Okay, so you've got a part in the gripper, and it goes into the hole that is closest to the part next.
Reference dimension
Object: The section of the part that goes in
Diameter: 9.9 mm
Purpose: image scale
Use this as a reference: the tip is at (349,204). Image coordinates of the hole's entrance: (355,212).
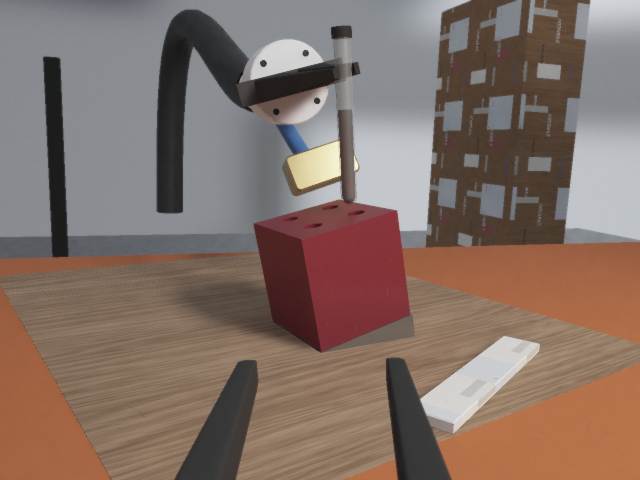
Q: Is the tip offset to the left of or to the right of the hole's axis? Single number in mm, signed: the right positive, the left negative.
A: -3
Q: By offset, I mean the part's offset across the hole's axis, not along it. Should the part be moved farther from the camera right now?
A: No
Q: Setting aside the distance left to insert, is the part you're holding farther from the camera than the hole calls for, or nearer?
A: Farther
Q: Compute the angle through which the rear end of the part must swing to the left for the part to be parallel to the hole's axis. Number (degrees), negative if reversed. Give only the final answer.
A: 5.8
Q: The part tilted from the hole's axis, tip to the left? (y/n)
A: yes
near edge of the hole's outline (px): (355,214)
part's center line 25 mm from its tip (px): (347,163)
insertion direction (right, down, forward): [0.16, 0.95, 0.28]
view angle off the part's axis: 79.1°
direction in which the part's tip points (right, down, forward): [0.05, 0.96, 0.26]
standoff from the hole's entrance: 4 mm
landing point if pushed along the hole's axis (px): (350,210)
